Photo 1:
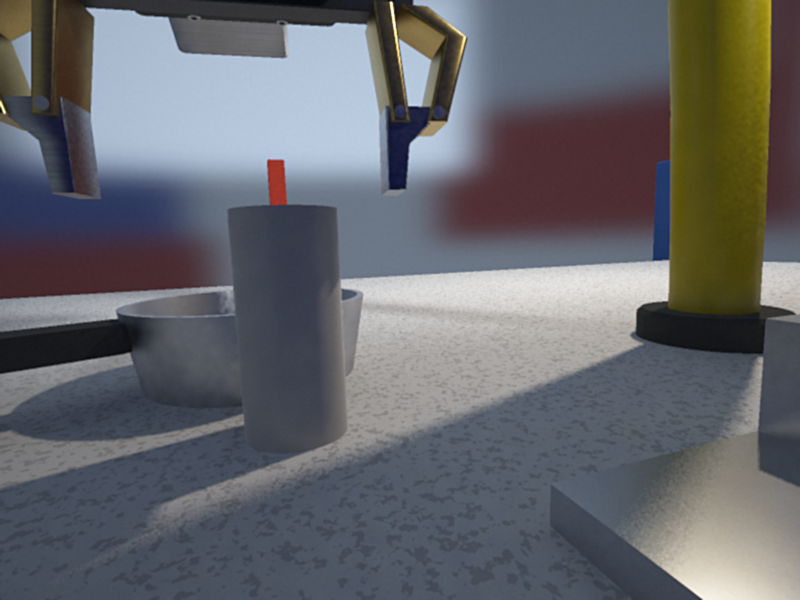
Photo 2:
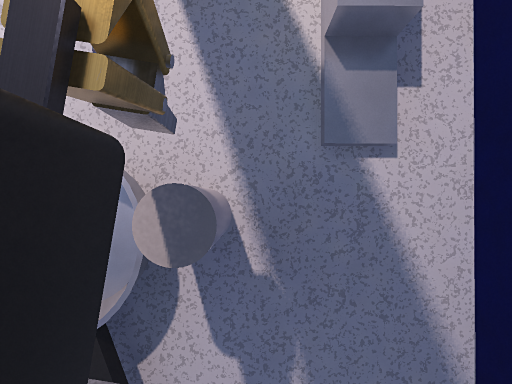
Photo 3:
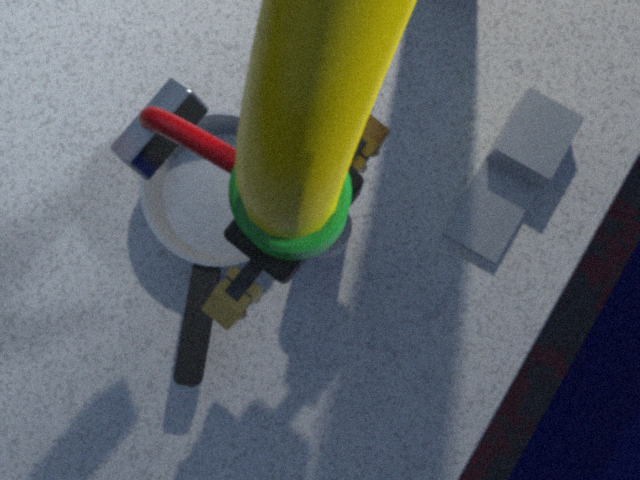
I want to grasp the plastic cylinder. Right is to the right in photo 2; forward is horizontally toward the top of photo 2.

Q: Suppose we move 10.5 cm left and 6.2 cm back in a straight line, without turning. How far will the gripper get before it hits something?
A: All the way
